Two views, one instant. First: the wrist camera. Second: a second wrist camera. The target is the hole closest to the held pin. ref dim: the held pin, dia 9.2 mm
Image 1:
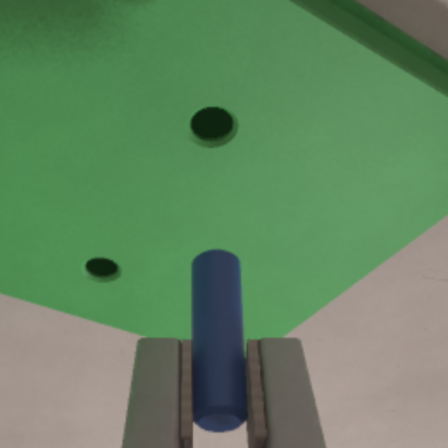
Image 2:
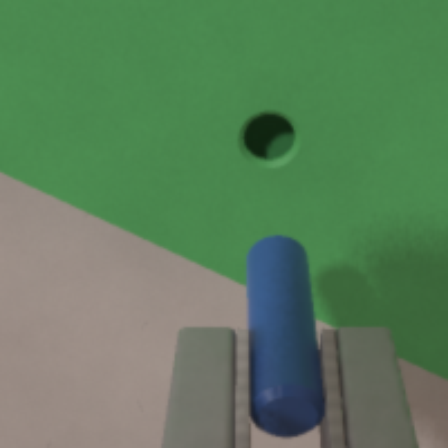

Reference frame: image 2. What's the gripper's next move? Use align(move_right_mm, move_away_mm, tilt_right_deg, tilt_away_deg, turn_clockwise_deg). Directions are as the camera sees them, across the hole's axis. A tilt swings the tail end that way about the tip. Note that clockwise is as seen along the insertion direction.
align(-0.1, 0.0, 0, 0, 0)
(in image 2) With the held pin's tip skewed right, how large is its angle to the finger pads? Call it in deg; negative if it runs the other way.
-0.4
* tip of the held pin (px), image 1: [215, 261]
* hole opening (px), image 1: [211, 127]
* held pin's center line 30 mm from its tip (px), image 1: [219, 406]
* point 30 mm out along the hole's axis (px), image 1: [215, 235]
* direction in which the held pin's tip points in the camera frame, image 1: [0.01, -0.86, 0.50]
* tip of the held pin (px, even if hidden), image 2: [276, 257]
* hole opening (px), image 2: [269, 140]
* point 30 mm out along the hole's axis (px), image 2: [274, 233]
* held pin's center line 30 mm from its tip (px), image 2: [286, 399]
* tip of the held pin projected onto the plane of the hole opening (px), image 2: [269, 140]
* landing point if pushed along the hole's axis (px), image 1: [211, 127]
